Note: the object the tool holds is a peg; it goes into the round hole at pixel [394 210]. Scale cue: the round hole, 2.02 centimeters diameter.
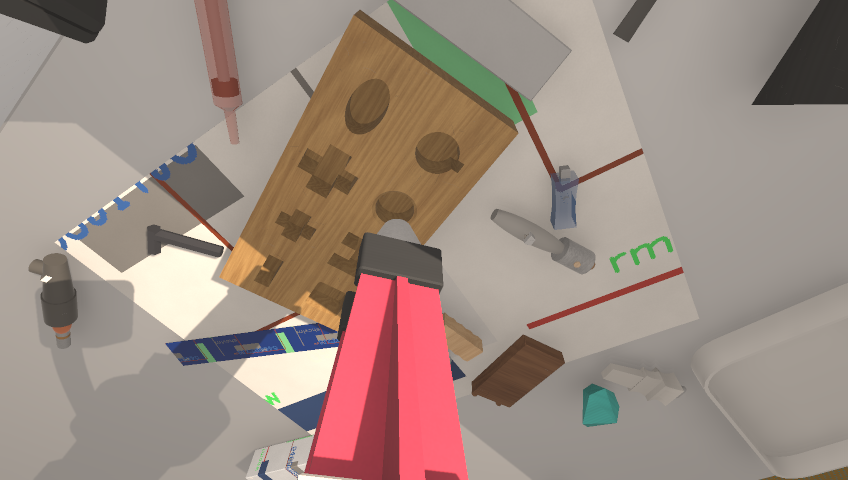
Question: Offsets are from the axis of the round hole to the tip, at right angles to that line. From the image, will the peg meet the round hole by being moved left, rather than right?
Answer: Yes
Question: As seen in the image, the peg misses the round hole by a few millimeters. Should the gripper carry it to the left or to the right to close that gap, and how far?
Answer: To the left, 2.3 mm
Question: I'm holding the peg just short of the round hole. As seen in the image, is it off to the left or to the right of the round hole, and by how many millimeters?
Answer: To the right, 2.3 mm
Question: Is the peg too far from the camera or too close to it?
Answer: Too close to the camera, by 23.0 mm.
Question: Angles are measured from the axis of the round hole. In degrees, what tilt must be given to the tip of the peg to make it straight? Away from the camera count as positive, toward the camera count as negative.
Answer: +5.8°
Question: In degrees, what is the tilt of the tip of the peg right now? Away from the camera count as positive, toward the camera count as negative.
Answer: -5.8°
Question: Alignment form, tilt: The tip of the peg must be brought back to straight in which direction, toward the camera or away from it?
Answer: The tip must be brought back 5.8° away from the camera.
